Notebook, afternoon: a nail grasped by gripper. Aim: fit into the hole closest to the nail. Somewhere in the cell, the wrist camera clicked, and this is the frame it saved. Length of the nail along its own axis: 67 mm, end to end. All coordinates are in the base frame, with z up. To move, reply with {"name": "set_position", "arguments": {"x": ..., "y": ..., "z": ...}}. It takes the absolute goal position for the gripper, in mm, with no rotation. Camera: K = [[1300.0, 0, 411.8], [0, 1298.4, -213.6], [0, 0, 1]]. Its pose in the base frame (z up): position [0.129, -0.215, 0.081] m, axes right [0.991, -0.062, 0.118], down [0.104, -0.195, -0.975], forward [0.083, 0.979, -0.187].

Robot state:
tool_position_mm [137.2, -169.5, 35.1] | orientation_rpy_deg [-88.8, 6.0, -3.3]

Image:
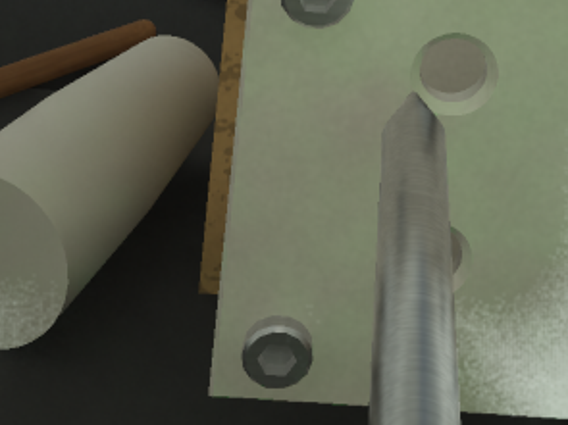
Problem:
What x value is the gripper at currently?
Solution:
137.2 mm
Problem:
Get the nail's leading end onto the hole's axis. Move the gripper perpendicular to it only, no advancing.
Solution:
{"name": "set_position", "arguments": {"x": 140.6, "y": -169.5, "z": 36.5}}
